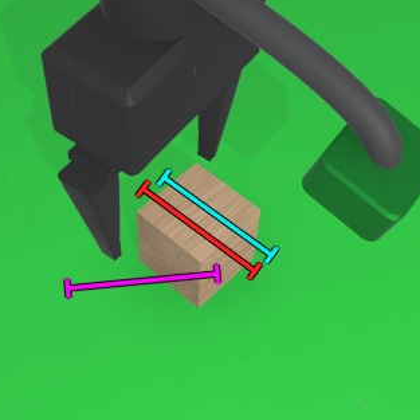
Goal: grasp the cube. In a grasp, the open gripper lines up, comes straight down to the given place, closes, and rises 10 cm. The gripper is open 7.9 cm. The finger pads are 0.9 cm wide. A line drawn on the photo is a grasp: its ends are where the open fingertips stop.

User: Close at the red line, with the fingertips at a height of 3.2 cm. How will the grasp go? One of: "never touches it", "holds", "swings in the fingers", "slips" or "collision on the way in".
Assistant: holds
